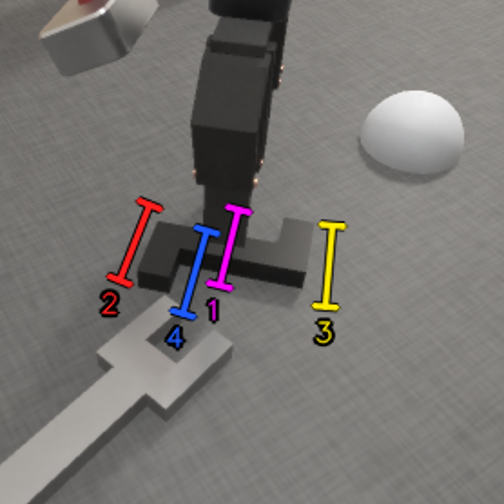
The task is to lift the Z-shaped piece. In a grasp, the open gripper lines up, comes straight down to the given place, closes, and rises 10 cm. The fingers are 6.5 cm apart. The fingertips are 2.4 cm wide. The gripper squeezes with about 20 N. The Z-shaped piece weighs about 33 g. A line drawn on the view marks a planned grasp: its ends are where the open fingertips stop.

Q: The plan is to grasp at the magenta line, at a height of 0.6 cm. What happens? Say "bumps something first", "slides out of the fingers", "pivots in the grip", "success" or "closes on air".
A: success
